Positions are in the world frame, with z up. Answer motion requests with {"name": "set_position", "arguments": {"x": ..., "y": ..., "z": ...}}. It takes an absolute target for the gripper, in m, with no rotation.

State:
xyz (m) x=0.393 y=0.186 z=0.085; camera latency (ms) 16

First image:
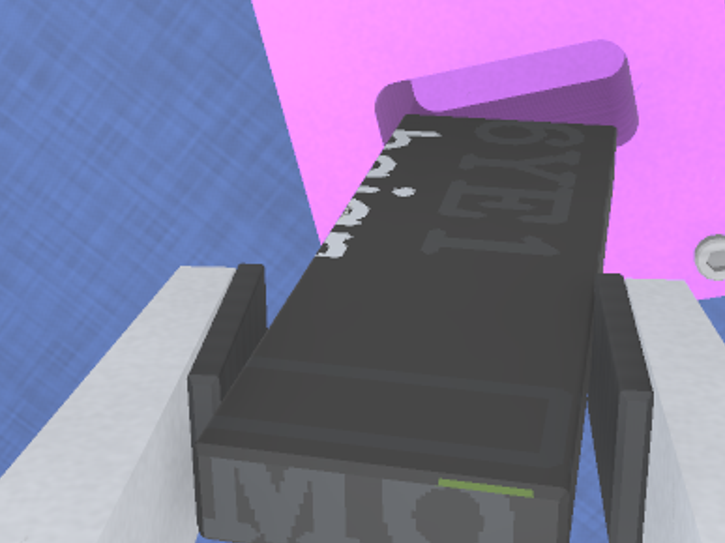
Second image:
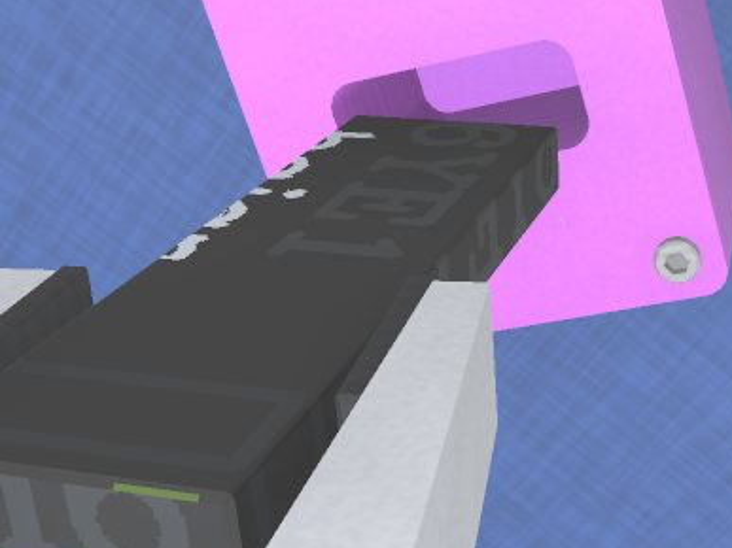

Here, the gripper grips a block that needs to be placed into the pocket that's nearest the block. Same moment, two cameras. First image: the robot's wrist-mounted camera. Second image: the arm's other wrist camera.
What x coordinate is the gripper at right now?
0.393
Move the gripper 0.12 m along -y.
{"name": "set_position", "arguments": {"x": 0.393, "y": 0.066, "z": 0.085}}
